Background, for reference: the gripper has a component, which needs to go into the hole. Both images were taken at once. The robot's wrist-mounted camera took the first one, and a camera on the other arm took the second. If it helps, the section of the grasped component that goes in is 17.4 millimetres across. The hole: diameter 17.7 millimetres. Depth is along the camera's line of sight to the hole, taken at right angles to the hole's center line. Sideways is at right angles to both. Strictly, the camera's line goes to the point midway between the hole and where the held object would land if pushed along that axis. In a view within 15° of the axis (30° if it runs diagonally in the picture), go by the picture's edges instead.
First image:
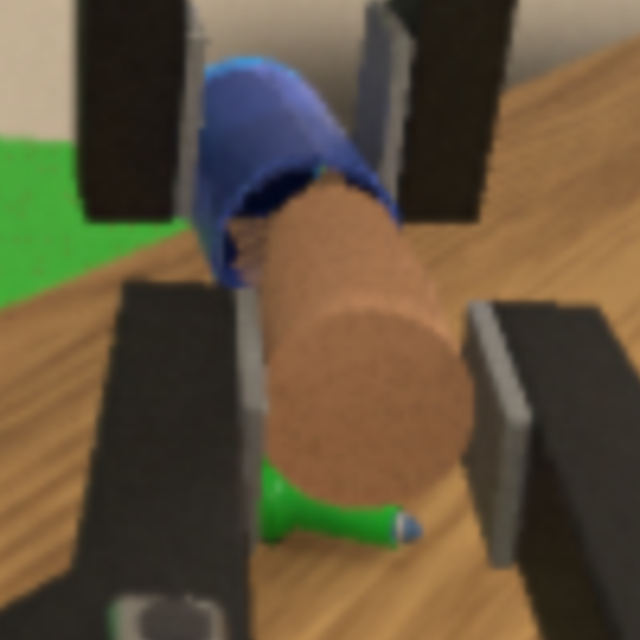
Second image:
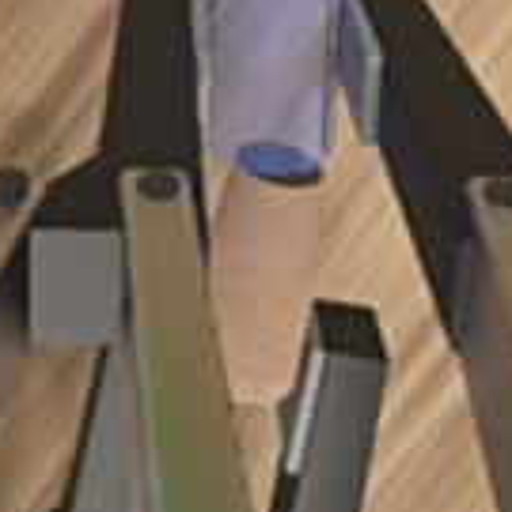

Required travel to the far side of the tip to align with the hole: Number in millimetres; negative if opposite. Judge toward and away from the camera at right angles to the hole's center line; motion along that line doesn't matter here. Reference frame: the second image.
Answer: 1

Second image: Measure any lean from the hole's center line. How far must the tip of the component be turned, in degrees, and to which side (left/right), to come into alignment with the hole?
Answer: 9 degrees, left

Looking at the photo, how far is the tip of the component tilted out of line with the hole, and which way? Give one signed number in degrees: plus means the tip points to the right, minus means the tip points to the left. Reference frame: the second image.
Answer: 9°

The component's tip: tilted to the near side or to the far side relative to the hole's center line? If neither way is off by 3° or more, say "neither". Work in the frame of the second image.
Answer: neither

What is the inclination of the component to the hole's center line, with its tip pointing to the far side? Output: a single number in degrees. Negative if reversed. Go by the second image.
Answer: -1
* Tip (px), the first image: (333, 248)
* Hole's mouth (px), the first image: (308, 250)
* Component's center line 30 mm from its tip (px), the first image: (360, 388)
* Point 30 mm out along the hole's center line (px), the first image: (381, 377)
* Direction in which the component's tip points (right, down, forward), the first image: [0.03, -0.26, 0.97]
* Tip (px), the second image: (279, 163)
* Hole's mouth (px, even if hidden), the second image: (265, 143)
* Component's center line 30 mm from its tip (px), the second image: (242, 338)
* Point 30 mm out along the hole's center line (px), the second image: (258, 325)
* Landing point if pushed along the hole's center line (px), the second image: (279, 147)
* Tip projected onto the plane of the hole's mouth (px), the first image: (327, 239)
